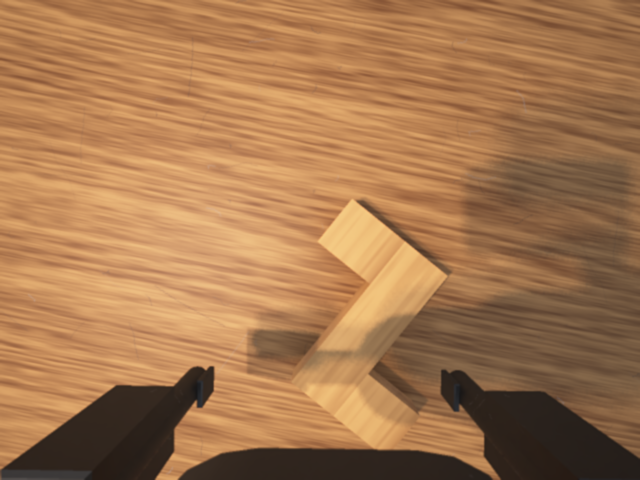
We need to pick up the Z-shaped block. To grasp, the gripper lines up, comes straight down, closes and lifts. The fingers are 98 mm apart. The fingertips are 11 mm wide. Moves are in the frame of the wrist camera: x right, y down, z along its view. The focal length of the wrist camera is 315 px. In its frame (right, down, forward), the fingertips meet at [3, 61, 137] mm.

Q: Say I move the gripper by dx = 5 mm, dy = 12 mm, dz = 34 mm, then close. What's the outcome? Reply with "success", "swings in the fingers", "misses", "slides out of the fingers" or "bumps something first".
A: success

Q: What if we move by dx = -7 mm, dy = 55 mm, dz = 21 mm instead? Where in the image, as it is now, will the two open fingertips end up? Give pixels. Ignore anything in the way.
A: [215, 469] and [411, 472]
